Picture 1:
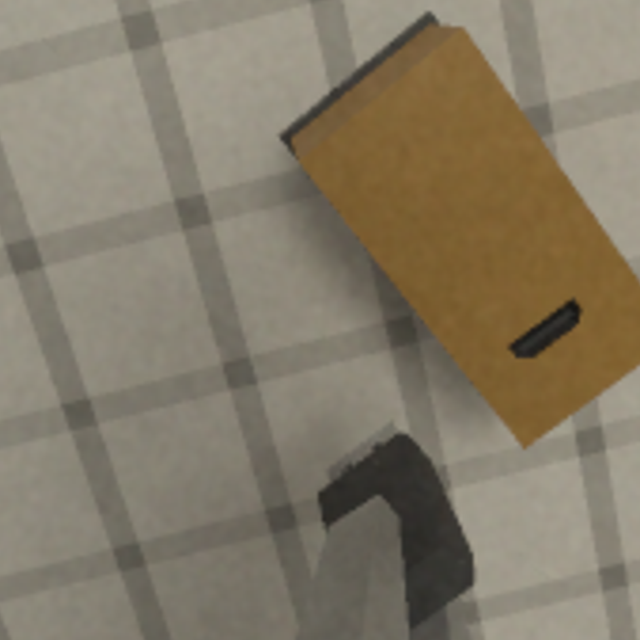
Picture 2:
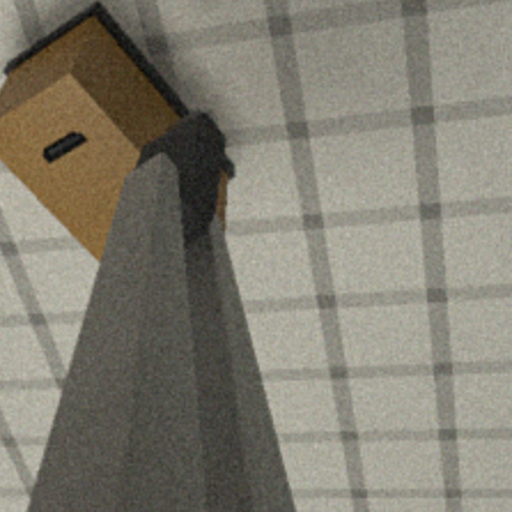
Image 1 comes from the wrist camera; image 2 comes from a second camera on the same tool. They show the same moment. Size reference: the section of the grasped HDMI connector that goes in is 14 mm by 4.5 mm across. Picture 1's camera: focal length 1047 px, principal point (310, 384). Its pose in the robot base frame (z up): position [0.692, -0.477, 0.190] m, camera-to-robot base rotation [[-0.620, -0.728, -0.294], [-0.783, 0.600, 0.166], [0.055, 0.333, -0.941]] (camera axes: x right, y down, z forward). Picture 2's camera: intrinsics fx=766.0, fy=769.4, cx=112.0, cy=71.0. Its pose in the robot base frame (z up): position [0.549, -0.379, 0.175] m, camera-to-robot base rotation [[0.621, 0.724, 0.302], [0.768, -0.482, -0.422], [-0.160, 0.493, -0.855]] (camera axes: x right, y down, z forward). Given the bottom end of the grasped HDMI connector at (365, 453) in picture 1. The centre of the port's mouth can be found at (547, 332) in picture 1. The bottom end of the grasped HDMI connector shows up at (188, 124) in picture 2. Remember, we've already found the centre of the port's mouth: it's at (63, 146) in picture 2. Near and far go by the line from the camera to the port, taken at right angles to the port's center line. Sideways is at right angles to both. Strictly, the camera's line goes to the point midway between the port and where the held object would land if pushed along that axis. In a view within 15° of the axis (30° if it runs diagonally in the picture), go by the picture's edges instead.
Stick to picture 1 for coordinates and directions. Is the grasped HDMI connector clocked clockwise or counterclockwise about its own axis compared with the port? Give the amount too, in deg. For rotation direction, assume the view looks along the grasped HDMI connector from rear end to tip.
0.0 deg
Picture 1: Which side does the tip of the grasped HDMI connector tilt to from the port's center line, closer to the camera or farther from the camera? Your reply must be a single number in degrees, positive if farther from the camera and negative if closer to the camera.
-5.1
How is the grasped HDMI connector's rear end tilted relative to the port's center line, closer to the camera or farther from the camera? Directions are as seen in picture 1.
farther
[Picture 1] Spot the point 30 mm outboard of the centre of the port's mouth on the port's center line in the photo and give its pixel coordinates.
(600, 388)
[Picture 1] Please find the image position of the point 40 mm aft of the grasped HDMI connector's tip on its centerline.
(410, 587)
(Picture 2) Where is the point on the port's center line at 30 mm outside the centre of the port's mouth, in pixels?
(35, 220)
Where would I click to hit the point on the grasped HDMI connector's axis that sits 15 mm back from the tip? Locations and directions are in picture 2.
(180, 157)
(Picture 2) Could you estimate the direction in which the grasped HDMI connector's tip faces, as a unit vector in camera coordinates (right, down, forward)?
[0.21, -0.42, 0.88]
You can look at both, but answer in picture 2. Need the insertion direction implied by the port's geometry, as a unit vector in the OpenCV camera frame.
[0.16, -0.49, 0.85]
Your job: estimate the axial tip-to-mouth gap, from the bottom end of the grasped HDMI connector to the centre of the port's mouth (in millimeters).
11 mm
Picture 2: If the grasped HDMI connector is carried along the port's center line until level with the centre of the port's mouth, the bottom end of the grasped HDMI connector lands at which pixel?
(192, 98)
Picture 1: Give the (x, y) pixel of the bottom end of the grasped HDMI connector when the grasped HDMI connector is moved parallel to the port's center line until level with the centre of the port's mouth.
(359, 429)
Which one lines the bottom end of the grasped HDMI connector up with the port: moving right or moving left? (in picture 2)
left
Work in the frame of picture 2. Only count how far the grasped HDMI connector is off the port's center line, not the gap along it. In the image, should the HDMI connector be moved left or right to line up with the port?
Left
